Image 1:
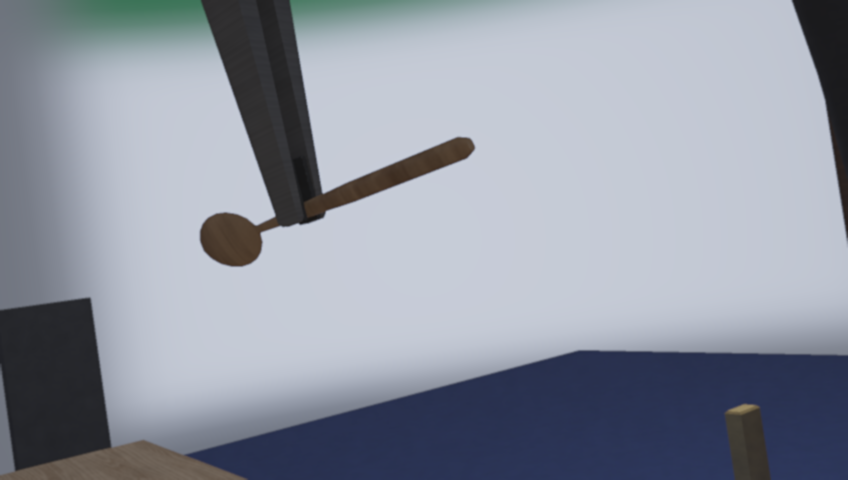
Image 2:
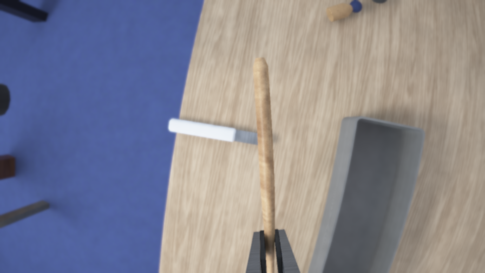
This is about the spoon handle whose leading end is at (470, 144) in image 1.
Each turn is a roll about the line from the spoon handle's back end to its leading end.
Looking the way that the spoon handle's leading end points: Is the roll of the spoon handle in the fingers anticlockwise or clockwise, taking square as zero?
Clockwise

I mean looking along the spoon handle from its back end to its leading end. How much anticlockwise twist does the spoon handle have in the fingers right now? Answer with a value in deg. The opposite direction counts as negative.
-24.4

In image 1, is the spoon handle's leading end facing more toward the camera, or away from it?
Toward
